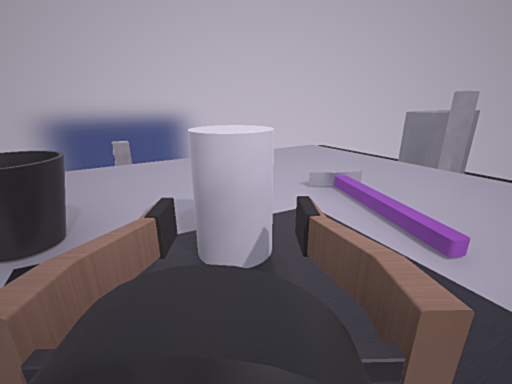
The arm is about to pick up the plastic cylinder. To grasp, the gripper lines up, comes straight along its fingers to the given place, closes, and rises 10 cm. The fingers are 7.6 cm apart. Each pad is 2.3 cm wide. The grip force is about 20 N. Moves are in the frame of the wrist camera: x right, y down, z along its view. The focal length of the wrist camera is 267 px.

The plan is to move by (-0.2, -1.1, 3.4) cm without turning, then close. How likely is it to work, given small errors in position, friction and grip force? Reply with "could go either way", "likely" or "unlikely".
could go either way

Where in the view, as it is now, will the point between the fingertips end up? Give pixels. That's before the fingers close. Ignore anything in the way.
(237, 197)

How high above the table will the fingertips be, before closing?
4.9 cm
